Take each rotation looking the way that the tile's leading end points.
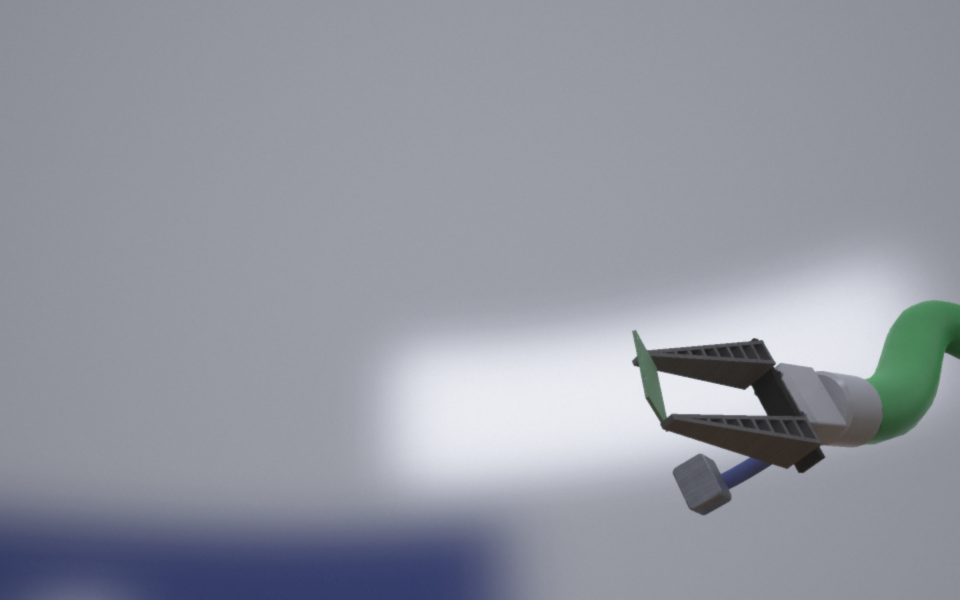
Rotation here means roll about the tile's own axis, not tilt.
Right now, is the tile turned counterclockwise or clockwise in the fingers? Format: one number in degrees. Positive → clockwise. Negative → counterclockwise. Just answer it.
-12
